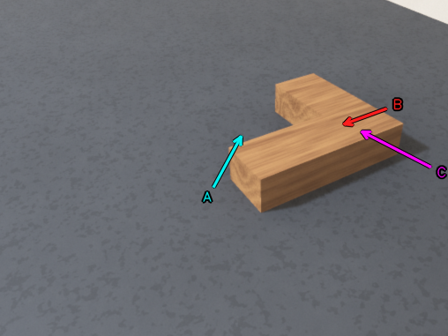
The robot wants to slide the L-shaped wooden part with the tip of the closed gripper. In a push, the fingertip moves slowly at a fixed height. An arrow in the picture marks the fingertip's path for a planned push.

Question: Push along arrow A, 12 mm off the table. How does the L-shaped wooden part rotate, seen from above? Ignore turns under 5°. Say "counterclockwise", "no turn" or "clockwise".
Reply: clockwise
